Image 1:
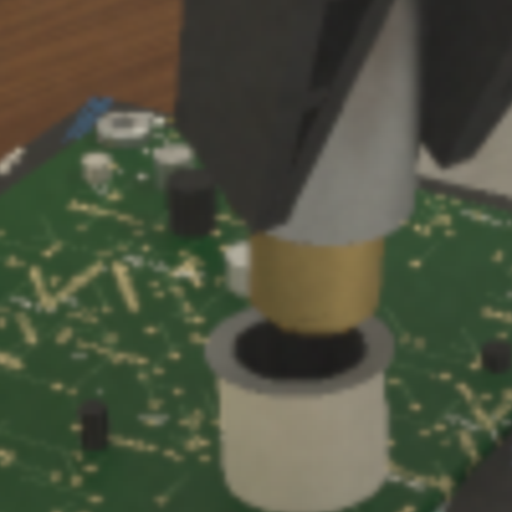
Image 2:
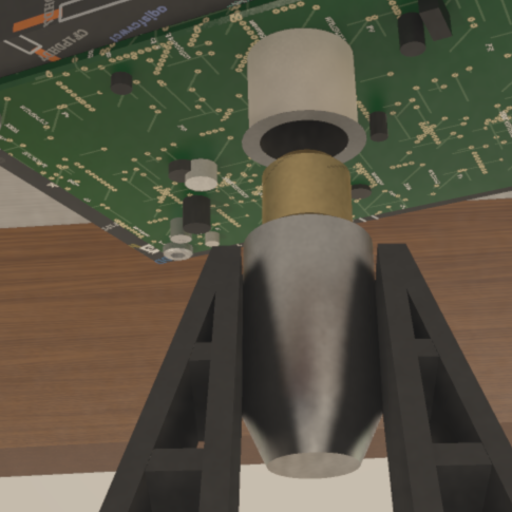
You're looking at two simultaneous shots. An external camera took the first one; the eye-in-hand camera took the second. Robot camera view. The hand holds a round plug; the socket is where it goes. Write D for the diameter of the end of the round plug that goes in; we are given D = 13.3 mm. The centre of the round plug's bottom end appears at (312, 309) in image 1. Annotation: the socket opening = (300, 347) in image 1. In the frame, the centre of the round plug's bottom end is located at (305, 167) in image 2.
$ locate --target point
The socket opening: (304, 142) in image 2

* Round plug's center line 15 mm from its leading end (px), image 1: (320, 183)
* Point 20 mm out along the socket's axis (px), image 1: (292, 174)
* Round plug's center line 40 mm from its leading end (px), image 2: (312, 419)
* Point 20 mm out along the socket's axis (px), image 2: (310, 261)
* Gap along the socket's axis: 5.6 mm
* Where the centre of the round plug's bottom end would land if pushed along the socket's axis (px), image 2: (304, 134)
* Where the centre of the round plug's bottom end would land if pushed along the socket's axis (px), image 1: (314, 356)

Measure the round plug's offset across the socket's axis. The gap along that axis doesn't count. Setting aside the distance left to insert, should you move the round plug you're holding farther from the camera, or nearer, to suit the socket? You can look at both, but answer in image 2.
Farther

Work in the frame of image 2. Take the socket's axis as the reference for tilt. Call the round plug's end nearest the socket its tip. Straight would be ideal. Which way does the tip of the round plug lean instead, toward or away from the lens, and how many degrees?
Away from the lens, 6.6°

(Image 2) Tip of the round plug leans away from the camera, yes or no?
Yes

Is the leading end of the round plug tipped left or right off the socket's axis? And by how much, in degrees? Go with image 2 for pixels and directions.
Right, 1.1°

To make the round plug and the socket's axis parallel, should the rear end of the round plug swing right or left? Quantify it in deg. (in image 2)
Right, 1.1°

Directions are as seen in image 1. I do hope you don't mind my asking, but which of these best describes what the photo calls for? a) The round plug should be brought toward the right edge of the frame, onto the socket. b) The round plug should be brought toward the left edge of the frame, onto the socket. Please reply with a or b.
b

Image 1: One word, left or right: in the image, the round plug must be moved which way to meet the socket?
left

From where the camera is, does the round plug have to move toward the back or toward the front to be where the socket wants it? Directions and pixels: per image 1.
back
